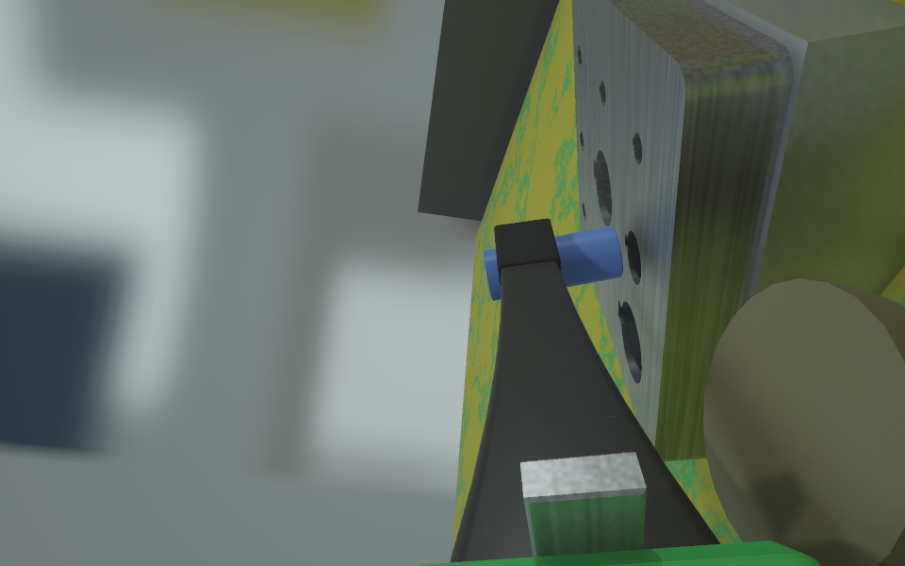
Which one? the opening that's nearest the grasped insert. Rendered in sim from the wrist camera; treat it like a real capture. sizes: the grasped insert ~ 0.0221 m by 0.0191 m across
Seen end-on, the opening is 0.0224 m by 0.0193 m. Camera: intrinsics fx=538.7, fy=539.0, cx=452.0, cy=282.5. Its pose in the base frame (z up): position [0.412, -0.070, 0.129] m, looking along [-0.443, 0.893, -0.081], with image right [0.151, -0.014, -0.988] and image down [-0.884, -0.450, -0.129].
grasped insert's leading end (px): (616, 251)
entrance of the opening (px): (633, 257)
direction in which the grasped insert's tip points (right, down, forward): [0.97, -0.19, -0.13]
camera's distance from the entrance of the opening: 20.1 cm
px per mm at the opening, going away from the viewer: 0.6
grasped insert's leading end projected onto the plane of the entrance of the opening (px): (630, 249)
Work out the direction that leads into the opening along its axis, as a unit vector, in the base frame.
[0.31, -0.06, -0.95]
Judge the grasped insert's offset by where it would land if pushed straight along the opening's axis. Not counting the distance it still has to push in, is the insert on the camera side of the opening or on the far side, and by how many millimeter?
On the far side, 3.9 mm.
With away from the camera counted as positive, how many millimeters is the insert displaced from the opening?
3.9 mm
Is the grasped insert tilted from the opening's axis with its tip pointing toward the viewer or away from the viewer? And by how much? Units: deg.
toward, 0.8°
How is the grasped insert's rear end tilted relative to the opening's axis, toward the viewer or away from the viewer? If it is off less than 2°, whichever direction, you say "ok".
ok
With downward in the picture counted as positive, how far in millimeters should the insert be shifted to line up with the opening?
+3.2 mm
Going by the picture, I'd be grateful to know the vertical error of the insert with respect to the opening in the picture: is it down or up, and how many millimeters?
Up, 3.2 mm
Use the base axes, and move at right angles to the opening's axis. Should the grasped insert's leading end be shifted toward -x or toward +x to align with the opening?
-x
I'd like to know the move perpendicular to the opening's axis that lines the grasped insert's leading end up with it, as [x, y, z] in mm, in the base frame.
[-1.2, -4.9, -0.1]
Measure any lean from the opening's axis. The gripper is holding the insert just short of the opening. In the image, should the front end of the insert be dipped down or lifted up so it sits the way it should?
down
